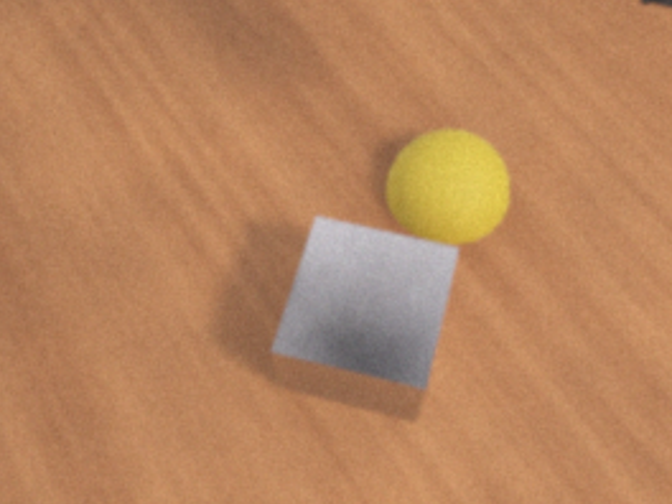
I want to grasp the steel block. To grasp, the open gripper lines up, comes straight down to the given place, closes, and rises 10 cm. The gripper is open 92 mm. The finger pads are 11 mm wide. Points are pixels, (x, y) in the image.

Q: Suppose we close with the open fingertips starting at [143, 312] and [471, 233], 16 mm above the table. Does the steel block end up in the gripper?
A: No
